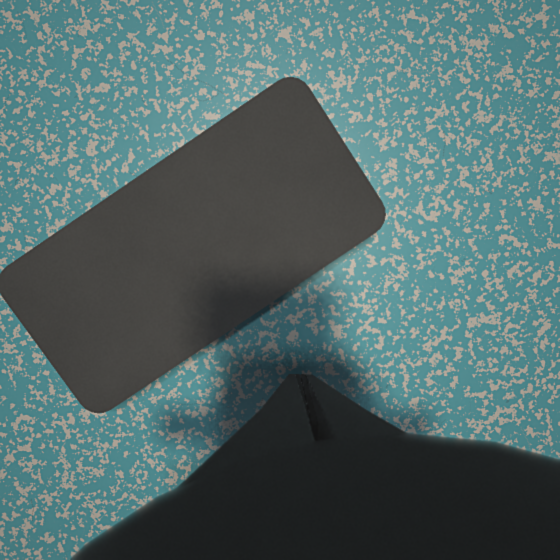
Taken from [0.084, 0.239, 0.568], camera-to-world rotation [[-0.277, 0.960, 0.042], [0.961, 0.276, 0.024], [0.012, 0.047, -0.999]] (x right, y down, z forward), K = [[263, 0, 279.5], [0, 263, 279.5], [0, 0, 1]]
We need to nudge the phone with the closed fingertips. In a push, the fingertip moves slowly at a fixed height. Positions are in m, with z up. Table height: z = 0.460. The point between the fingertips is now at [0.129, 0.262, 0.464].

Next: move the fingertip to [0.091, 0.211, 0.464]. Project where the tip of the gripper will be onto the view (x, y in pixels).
[202, 263]

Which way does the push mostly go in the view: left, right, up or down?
up

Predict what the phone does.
It slides along with almost no turn.
